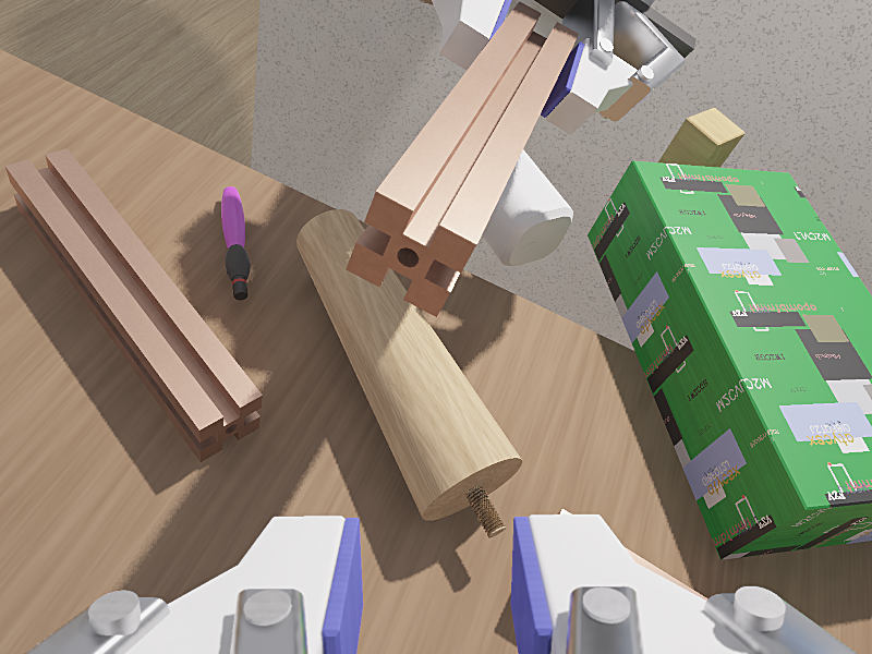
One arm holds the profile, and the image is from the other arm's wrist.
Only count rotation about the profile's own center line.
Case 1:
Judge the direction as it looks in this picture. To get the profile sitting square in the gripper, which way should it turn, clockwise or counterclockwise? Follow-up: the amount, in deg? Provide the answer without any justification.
clockwise, 8 deg

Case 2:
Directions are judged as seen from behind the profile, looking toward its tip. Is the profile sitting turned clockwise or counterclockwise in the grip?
clockwise

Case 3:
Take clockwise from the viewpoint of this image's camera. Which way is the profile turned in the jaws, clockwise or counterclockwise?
counterclockwise

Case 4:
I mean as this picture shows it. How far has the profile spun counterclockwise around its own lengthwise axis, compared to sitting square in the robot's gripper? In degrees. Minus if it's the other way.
8
